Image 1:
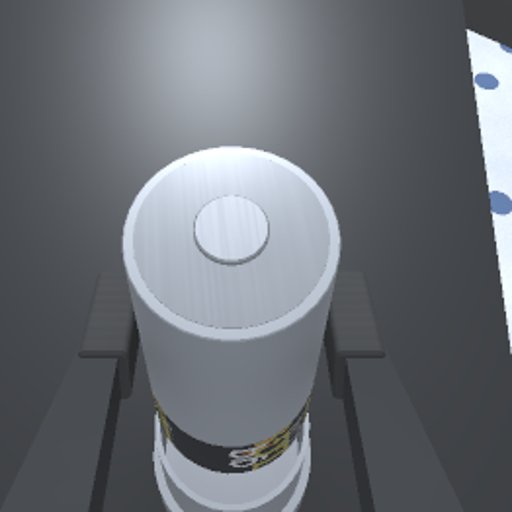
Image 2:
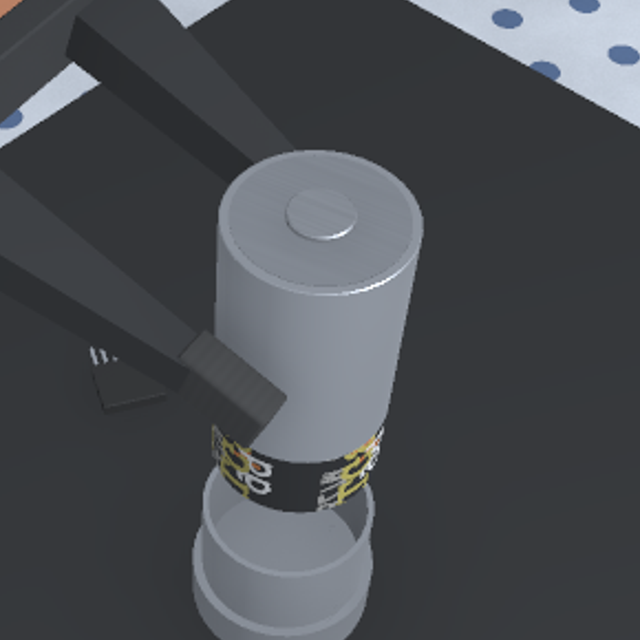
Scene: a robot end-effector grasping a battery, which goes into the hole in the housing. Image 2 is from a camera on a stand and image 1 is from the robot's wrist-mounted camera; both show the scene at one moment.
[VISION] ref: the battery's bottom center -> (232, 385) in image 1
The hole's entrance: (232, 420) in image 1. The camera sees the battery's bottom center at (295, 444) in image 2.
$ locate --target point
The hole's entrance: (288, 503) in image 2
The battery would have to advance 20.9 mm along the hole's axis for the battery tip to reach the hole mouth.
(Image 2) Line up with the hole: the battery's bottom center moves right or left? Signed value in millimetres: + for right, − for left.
0
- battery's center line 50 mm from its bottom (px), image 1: (231, 267)
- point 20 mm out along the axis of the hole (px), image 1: (232, 388)
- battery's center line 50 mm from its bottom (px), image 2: (315, 266)
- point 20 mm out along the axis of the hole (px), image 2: (294, 446)
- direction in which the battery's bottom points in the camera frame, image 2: [-0.01, 0.57, 0.82]
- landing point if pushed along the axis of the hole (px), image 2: (288, 504)
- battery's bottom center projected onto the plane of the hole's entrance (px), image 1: (232, 419)
